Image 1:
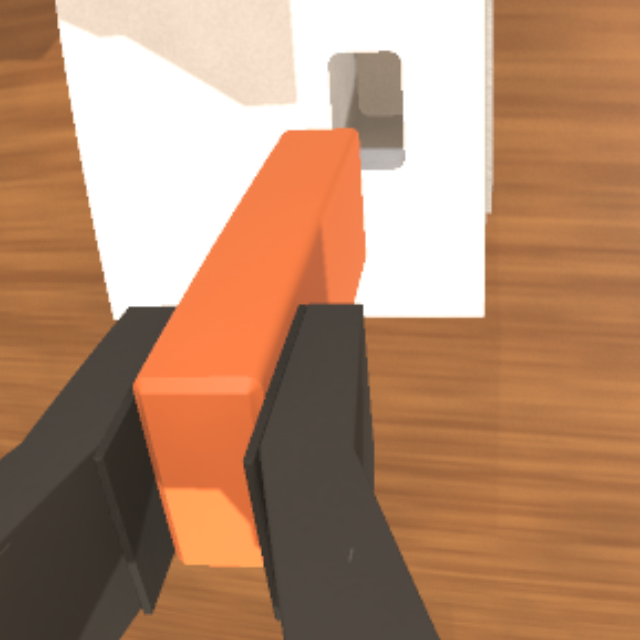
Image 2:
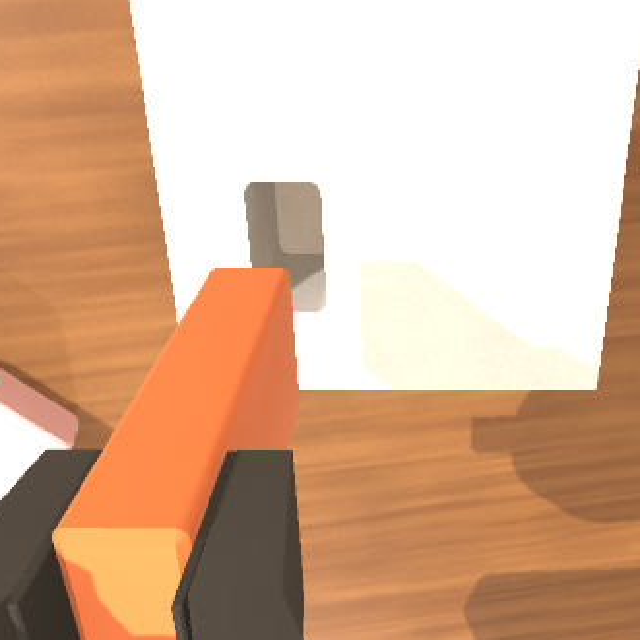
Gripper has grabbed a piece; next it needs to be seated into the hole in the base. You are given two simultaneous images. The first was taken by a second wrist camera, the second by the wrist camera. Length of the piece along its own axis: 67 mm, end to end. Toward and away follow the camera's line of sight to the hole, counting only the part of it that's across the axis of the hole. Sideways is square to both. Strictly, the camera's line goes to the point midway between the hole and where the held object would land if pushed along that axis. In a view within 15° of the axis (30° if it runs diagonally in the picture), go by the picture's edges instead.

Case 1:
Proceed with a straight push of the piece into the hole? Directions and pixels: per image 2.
Yes. It's lined up and straight, so slide it straight in.
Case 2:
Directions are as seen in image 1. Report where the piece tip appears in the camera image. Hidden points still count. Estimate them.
(325, 195)
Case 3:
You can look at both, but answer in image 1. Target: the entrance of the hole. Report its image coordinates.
(366, 112)
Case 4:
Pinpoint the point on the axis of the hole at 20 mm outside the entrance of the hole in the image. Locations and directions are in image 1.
(352, 145)
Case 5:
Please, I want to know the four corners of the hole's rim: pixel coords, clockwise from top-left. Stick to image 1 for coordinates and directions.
(327, 53), (401, 50), (405, 169), (335, 170)
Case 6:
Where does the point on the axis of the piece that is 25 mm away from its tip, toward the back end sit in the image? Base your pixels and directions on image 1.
(295, 269)
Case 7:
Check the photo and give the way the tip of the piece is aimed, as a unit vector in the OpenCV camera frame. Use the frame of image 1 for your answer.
[0.02, -0.58, 0.81]
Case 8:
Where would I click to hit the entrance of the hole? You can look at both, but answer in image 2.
(286, 249)
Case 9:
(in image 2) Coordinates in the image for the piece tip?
(257, 339)
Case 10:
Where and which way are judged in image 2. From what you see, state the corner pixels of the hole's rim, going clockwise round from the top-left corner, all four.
(242, 181), (320, 180), (327, 313), (255, 313)
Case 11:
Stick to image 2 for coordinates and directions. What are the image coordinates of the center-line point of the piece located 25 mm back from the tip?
(226, 417)
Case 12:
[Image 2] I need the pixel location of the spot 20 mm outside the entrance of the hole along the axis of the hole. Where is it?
(272, 286)
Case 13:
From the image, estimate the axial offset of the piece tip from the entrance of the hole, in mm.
43.0
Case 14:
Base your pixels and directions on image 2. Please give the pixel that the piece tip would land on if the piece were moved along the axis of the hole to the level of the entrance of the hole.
(291, 249)
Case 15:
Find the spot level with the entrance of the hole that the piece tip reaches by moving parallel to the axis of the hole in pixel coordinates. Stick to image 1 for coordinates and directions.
(362, 112)
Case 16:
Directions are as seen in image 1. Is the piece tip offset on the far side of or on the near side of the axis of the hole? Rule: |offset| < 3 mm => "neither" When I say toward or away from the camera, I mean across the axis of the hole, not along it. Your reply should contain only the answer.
neither
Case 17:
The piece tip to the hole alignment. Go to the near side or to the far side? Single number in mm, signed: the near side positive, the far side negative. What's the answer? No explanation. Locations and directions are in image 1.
0.4
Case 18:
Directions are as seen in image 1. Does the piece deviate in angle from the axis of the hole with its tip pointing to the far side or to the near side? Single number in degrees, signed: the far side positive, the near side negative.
0
